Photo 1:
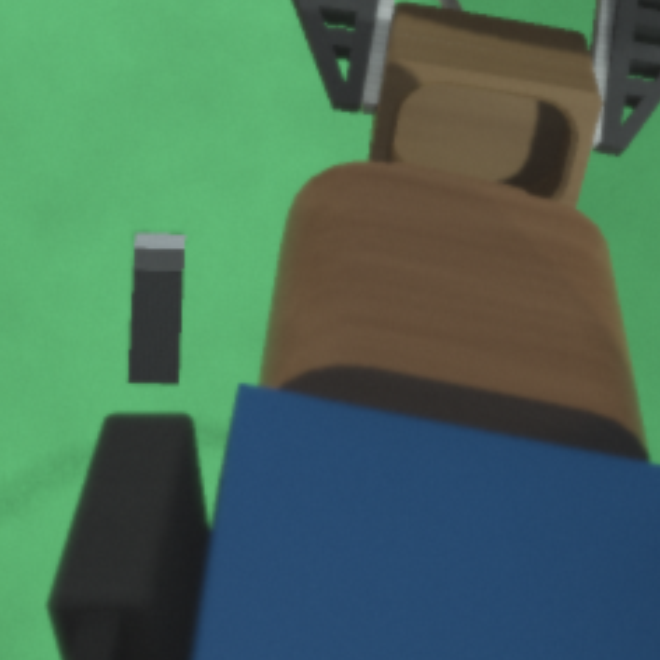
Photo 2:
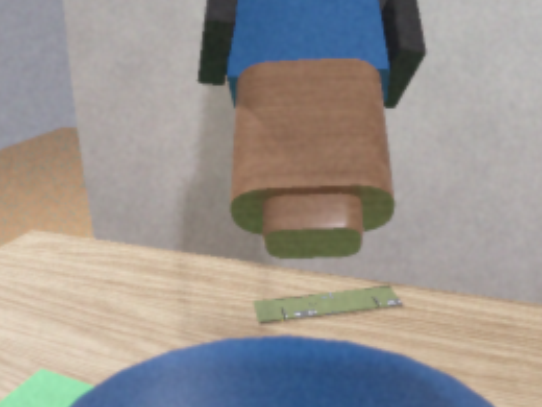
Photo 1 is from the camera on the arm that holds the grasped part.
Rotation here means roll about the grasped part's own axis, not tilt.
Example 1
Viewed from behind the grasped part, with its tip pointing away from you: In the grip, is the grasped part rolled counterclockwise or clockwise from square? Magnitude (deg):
15° clockwise
